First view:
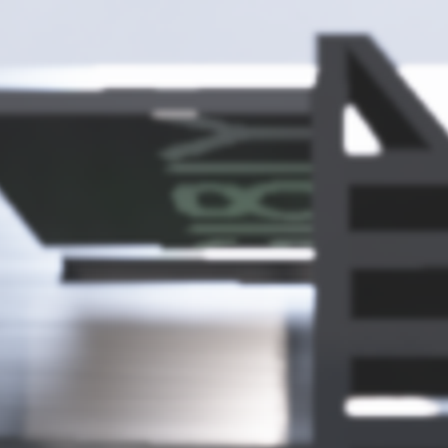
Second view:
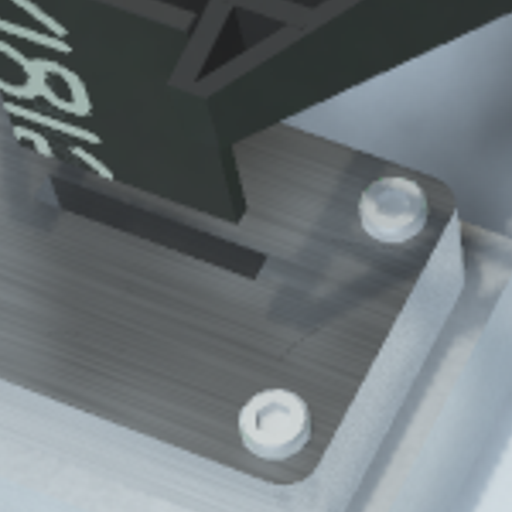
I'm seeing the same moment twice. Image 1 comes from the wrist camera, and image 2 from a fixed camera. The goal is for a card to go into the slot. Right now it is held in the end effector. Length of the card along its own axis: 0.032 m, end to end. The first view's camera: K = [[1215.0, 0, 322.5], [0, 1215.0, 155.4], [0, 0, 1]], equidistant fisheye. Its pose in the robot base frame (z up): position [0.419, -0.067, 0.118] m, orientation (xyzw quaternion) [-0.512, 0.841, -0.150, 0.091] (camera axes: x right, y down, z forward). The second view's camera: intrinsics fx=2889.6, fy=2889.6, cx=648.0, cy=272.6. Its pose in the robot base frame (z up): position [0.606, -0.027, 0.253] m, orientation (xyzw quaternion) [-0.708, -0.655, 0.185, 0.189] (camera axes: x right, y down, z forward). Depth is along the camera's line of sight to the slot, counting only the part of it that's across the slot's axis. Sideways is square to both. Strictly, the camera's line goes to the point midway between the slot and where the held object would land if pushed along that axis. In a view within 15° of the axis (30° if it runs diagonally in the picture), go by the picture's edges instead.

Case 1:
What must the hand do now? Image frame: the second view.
It's lined up and straight, so guide it straight in.
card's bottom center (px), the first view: [176, 240]
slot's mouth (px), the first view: [188, 270]
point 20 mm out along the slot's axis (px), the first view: [161, 205]
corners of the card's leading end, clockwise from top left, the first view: [43, 227], [314, 229], [314, 252], [42, 250]
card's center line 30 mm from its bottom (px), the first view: [125, 111]
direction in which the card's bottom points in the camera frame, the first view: [0.00, 0.34, 0.94]
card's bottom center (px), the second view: [133, 177]
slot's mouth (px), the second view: [150, 226]
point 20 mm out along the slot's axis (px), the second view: [115, 115]
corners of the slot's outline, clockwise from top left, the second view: [48, 174], [268, 255], [254, 280], [33, 198]
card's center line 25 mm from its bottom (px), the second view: [86, 26]
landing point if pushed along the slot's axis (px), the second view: [148, 228]
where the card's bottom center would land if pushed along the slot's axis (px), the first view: [188, 268]
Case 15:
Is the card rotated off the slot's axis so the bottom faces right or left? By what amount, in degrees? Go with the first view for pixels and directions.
0°
